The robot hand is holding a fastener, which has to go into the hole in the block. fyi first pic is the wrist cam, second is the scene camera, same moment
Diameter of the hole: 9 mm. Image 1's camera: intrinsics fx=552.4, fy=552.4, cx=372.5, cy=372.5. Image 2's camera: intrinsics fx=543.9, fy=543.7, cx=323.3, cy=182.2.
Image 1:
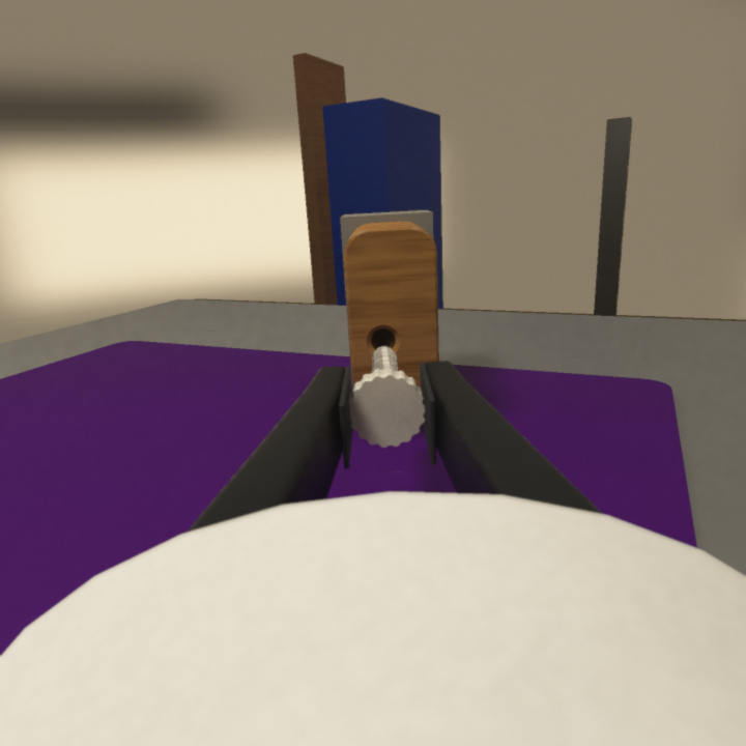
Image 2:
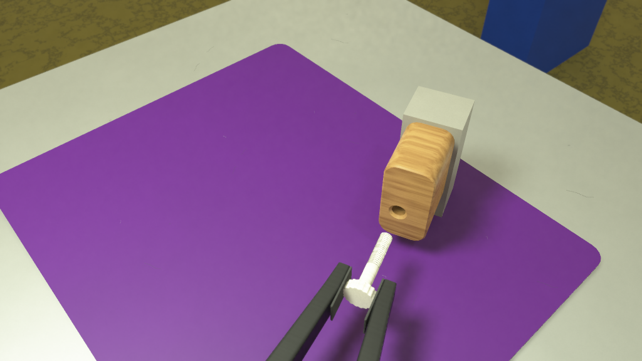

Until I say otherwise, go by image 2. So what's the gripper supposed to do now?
It's lined up and straight, so guide it straight in.
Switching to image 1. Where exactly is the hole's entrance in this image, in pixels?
(383, 341)
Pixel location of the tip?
(384, 357)
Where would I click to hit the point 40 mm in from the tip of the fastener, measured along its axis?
(386, 401)
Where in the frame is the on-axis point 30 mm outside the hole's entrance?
(384, 365)
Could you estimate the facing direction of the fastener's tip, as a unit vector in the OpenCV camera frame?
[0.01, -0.31, 0.95]
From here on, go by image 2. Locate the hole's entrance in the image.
(397, 212)
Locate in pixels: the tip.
(386, 236)
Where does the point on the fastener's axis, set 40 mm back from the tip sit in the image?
(362, 288)
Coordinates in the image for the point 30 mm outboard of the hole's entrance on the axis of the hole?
(381, 247)
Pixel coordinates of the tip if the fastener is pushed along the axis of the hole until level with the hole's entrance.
(397, 212)
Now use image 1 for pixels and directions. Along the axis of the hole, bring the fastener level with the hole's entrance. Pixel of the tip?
(383, 341)
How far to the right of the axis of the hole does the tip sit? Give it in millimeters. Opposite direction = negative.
0
